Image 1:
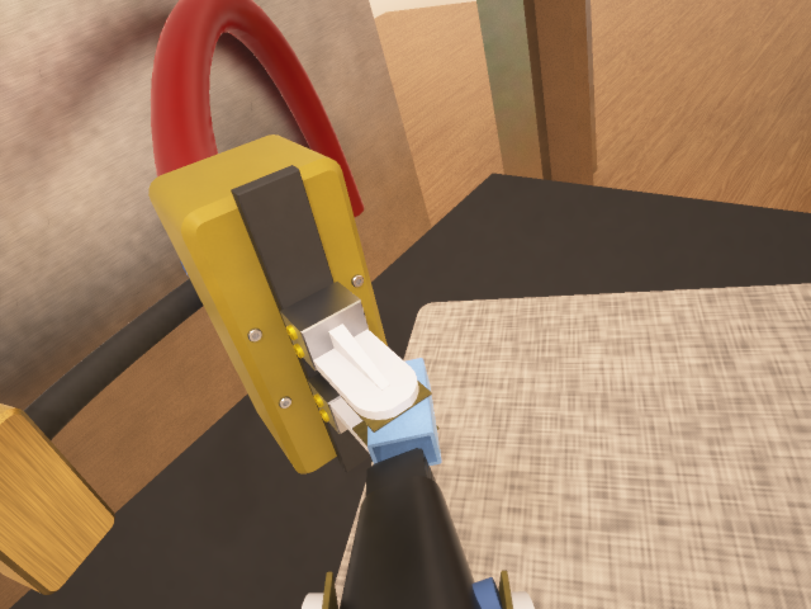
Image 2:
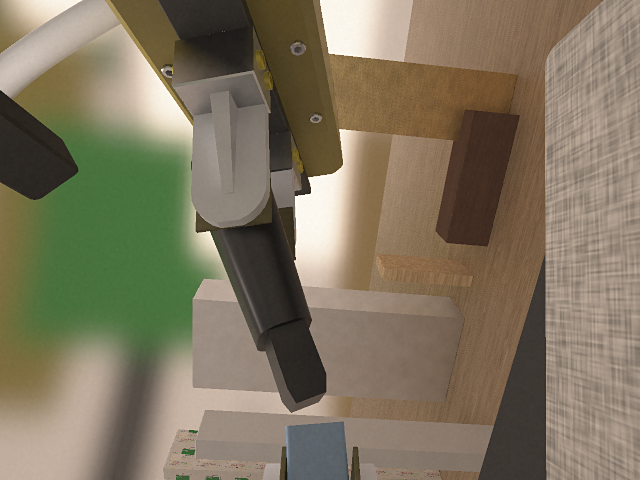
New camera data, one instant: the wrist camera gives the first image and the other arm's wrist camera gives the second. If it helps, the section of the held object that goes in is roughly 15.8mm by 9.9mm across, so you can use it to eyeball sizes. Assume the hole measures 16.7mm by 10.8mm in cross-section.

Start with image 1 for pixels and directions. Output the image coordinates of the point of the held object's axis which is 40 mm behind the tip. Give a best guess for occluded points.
[408, 576]
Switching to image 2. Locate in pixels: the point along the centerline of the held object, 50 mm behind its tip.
[249, 238]
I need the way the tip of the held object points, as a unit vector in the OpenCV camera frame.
[0.36, 0.82, -0.45]
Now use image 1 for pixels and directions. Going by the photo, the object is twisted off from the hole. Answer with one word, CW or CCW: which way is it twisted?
CCW
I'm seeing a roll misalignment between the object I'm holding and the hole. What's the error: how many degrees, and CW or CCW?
7° CCW
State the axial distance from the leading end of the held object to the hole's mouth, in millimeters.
5.2 mm
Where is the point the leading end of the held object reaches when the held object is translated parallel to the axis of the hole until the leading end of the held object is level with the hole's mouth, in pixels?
[399, 452]
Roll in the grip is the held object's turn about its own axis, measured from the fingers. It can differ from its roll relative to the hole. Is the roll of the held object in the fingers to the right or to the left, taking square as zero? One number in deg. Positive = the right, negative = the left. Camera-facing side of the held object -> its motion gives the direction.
-20
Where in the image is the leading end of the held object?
[400, 467]
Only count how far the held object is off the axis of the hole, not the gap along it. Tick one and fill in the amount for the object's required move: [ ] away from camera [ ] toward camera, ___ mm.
Away from camera, 0.8 mm
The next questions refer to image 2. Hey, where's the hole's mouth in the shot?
[313, 425]
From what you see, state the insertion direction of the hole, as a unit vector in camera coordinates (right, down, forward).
[0.07, 0.89, -0.44]
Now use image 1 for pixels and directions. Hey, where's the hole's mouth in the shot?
[405, 454]
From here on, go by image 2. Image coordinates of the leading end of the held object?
[308, 402]
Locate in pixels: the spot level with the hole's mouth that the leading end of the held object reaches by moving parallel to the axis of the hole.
[309, 425]
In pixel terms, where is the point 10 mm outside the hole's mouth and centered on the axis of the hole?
[311, 382]
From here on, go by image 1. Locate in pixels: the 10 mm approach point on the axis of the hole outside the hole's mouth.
[407, 483]
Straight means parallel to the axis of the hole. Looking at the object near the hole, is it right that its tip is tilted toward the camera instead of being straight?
No
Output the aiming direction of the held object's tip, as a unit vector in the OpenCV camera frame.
[-0.05, -0.25, 0.97]
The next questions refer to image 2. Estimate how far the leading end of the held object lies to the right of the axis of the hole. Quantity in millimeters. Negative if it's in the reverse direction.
-1.0
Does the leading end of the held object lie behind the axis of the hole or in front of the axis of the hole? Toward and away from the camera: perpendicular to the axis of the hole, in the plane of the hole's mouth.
in front
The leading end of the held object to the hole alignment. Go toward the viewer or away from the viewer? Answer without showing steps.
away
